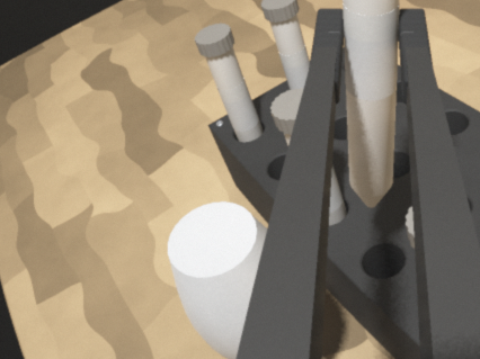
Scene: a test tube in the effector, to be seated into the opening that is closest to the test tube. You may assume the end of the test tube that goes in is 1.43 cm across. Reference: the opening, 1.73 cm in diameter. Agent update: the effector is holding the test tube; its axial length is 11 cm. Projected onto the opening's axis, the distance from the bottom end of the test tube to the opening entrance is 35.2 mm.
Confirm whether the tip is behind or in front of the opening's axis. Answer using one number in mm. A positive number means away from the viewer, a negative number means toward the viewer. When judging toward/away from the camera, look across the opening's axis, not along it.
0.3

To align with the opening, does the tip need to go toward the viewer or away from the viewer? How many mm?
Toward, 0.3 mm

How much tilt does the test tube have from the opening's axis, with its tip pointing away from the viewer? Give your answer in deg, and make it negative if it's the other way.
3

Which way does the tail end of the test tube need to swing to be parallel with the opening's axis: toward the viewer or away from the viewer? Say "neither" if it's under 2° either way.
Away
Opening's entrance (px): (383, 259)
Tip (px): (371, 203)
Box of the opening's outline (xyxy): [361, 242, 405, 277]
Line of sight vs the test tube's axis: 38°
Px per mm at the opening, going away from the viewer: 2.0
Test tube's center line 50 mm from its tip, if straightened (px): (344, 95)
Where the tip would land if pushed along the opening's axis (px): (385, 258)
